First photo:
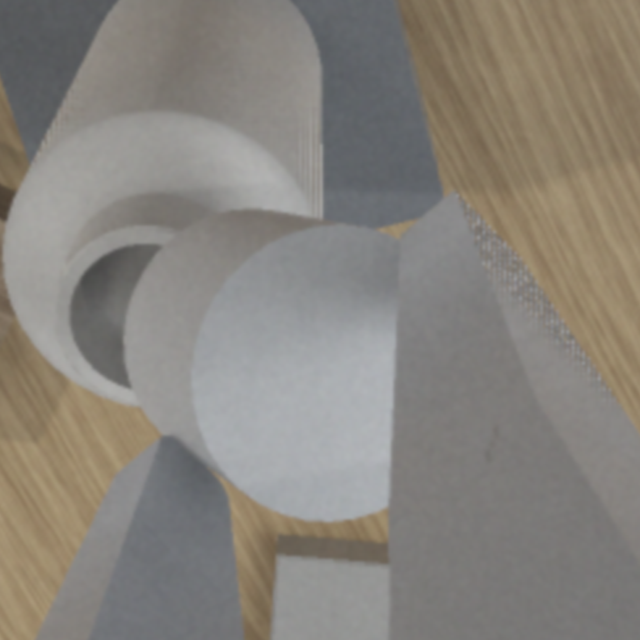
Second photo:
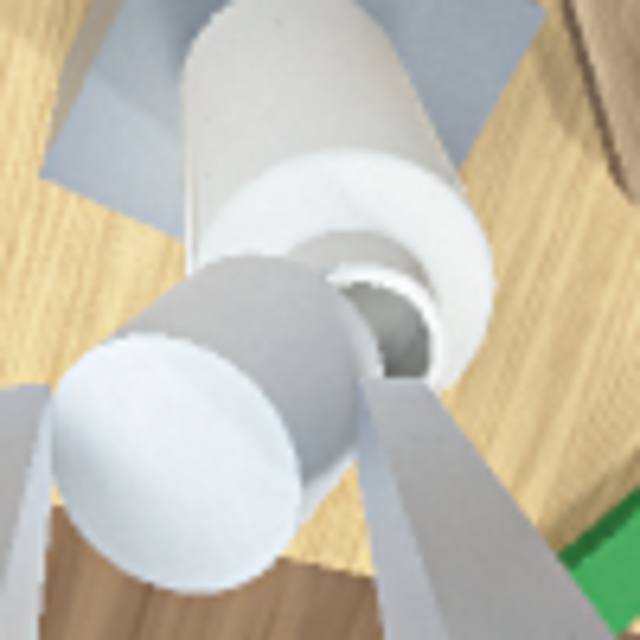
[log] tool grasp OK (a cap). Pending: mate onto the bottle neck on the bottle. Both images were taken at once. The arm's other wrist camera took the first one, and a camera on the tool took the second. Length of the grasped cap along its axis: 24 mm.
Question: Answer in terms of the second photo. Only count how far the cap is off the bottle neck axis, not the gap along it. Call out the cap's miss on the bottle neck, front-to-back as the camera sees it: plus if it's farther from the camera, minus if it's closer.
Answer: -6.7 mm
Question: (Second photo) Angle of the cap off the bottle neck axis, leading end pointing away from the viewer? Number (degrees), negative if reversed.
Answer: 8
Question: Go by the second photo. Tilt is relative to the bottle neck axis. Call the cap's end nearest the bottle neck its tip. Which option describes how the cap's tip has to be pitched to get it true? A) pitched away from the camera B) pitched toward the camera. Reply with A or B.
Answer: B
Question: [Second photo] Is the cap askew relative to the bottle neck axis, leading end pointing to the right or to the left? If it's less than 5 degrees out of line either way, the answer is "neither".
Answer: right
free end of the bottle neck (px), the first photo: (148, 318)
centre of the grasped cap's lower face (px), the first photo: (248, 337)
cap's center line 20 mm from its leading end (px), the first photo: (319, 367)
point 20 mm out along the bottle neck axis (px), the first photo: (130, 398)
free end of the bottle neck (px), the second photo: (356, 353)
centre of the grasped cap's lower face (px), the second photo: (267, 371)
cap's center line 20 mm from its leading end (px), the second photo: (186, 450)
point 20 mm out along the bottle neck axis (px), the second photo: (377, 439)
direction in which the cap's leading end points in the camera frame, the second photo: [0.49, -0.33, 0.81]
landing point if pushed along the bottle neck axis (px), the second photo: (260, 316)
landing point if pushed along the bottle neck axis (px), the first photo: (253, 286)
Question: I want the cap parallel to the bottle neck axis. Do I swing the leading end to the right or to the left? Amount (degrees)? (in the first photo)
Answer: right, 17 degrees
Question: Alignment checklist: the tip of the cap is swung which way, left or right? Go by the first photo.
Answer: left
